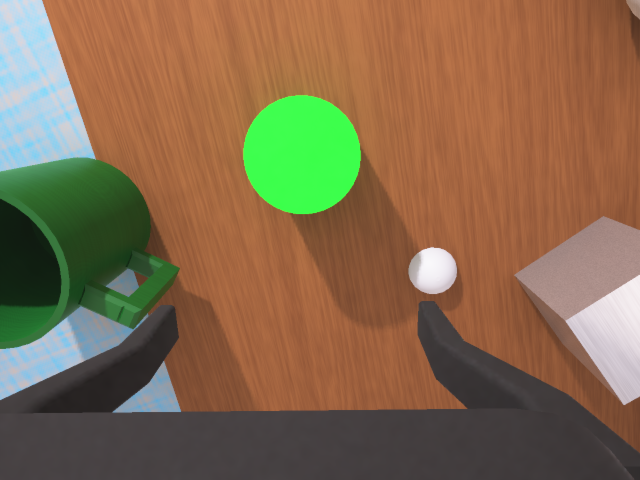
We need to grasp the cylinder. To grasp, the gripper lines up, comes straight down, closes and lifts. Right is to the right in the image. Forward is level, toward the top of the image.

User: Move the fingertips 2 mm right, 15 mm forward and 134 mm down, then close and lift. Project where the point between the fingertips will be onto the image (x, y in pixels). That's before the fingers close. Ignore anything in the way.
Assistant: (316, 188)

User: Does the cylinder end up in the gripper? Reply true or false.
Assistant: false

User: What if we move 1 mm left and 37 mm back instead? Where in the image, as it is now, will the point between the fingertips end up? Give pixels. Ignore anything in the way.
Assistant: (295, 429)

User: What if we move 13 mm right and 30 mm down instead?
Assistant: (339, 281)
